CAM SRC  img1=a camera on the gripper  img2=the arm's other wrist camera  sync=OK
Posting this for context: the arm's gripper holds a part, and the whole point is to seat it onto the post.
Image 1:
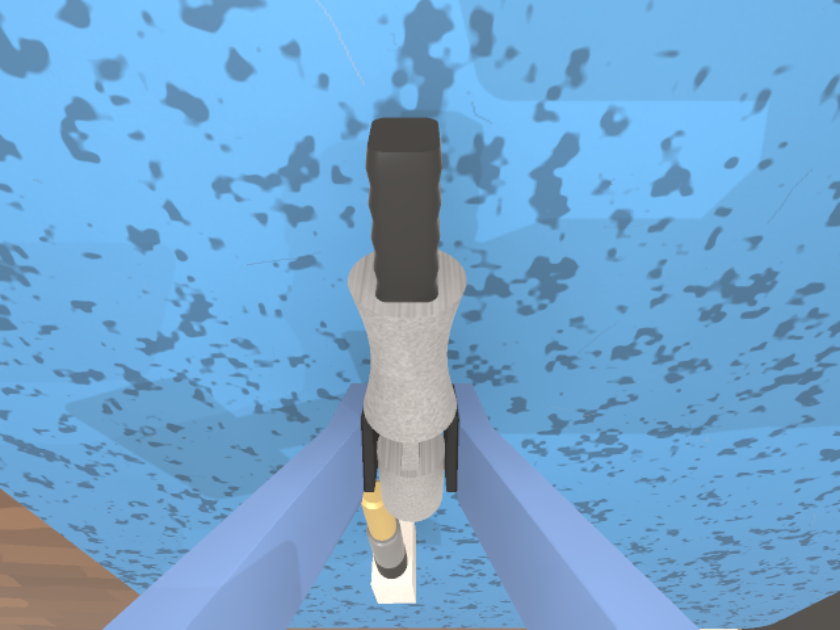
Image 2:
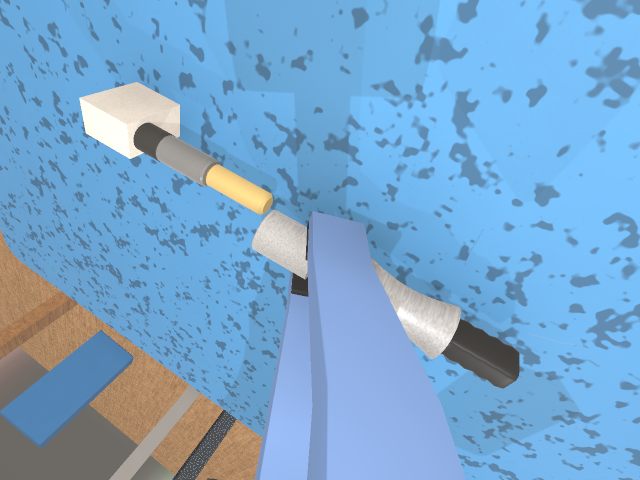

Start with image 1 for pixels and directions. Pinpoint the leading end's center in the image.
(412,492)
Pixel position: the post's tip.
(374,492)
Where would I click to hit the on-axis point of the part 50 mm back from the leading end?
(409,359)
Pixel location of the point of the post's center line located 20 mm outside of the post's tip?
(363,453)
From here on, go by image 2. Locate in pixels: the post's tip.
(267,205)
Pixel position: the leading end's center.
(263,229)
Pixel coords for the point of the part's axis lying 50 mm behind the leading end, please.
(391,302)
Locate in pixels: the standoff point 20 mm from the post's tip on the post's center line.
(319,234)
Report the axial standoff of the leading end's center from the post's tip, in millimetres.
0.7 mm
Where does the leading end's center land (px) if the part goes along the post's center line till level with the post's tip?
(262,228)
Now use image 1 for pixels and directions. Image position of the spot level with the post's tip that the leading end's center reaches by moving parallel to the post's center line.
(412,493)
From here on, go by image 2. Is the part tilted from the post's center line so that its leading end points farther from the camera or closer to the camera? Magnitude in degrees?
closer, 4 deg
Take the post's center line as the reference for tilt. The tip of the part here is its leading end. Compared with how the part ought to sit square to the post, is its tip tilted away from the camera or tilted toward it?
Toward it
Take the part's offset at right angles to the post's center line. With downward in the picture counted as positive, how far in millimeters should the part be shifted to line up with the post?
-7.6 mm
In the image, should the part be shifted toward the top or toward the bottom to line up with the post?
Toward the top
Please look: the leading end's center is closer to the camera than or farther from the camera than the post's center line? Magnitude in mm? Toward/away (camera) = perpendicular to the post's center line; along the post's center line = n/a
farther, 6.5 mm
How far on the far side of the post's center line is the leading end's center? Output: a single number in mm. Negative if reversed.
6.5
